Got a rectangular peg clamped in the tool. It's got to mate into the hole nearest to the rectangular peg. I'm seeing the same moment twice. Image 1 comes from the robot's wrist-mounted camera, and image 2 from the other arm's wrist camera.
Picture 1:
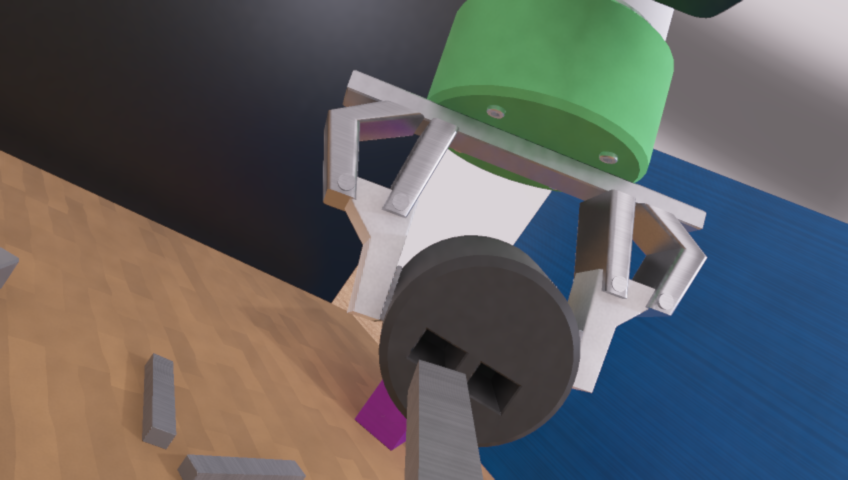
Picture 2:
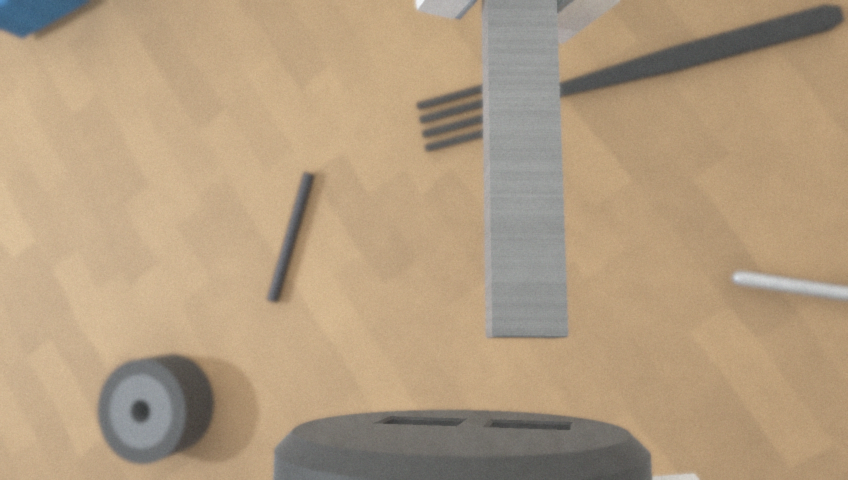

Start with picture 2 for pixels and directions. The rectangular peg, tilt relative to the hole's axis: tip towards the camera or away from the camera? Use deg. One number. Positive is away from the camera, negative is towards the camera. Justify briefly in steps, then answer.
If it were straight, the rectangular peg would be seen about 90° from end-on
It's seen about 92° from end-on
Its rear end leans 92 - 90 = 2° away from the camera, so its tip points towards the camera
Answer: -2
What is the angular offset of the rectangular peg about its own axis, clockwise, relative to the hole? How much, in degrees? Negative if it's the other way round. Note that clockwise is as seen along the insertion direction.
-14
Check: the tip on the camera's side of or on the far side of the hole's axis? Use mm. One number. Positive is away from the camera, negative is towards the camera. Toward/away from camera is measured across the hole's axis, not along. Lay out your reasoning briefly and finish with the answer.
Picture 2: tip at [525, 337], hole at [529, 424]
Picture 1: tip at [436, 382], hole at [437, 355]
Let g be the gap along the axis, d the offset away from picture 2's camera, and s the offset to the right in picture 2
s ≈ -0.3 mm
In picture 2 it looks 12.8 mm out along the axis: 0.99 g + 0.12 d = 12.8
In picture 1 it looks 6.0 mm out along the axis: 0.36 g + 0.77 d - 0.53 s = 6.0
Solving: g = 12.7 mm, d = 1.6 mm
Answer: 1.6
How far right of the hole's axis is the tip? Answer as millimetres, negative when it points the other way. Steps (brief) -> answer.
Tip at [525, 337], hole at [529, 424]
Gap along the axis ≈ 12.6 mm
Pushed straight in, it lands at [527, 422]
Its miss has a component of 1.9 px left
Scale that way ≈ 6.79 px/mm
Offset = 1.9 / 6.79 = 0.3 mm
Answer: -0.3
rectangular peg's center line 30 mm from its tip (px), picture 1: [440, 450]
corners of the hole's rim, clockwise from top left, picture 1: [426, 329], [466, 353], [447, 381], [407, 357]
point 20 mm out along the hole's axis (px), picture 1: [440, 388]
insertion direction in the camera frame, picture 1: [-0.02, -0.18, 0.98]
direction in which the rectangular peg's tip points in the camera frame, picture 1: [-0.01, -0.21, 0.98]
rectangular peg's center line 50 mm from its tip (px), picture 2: [518, 36]
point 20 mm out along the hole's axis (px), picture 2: [526, 289]
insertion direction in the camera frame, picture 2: [0.00, 0.99, -0.15]
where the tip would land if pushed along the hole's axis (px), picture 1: [434, 361]
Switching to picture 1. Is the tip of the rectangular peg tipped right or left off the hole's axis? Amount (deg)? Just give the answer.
right, 1°
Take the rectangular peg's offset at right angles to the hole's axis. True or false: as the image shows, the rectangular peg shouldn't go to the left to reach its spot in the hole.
True
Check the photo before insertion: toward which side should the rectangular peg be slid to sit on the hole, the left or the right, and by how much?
The right, 0.8 mm
